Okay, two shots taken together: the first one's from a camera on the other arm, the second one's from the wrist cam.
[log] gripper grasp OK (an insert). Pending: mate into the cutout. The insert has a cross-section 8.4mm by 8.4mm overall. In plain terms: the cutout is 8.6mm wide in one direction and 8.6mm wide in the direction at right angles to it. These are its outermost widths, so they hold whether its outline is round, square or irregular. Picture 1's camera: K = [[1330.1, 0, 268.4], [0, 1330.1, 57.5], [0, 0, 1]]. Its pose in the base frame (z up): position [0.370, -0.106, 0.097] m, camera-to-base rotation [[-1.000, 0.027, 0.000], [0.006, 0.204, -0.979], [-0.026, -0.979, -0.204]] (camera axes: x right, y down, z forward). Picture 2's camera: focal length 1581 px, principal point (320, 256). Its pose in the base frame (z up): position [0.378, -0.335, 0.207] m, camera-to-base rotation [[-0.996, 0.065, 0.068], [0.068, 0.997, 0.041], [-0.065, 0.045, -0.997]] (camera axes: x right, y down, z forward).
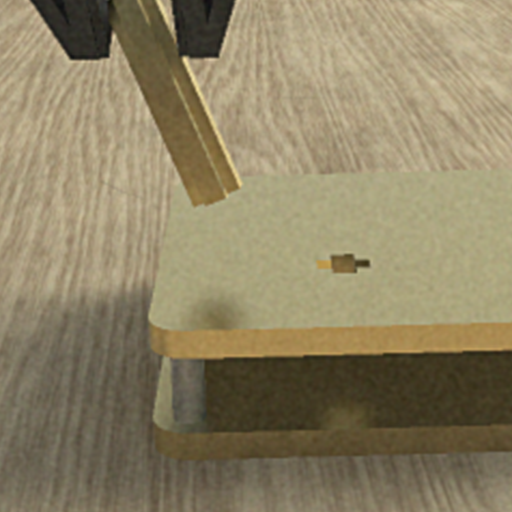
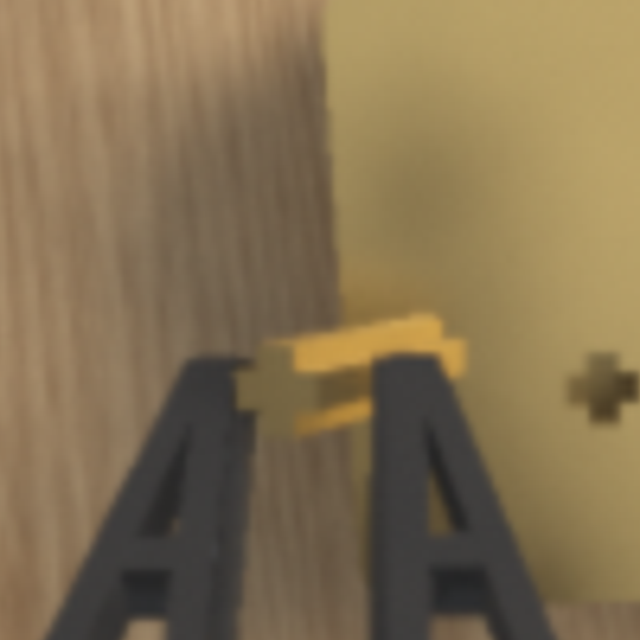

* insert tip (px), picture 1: (217, 195)
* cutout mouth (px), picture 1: (343, 263)
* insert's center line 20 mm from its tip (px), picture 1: (168, 85)
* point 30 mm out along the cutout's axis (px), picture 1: (340, 83)
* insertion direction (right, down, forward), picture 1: [0.03, 0.98, 0.20]
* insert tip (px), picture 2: (427, 355)
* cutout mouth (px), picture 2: (603, 388)
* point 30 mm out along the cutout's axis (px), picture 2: (637, 427)
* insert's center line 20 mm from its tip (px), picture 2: (353, 373)
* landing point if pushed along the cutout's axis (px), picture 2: (427, 346)
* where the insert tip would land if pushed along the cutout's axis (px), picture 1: (220, 253)
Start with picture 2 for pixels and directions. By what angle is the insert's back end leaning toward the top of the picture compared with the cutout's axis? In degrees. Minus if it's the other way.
+1
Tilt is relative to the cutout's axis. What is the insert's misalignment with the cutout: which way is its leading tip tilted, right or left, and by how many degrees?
Right, 22 degrees
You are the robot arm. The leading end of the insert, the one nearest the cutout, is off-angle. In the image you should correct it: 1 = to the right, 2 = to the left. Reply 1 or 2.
2
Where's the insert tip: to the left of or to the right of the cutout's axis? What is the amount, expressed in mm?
left, 20.6 mm
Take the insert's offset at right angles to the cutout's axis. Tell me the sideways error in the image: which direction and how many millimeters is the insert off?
Left, 20.6 mm
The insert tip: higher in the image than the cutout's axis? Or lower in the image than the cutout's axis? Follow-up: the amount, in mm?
higher, 4.8 mm
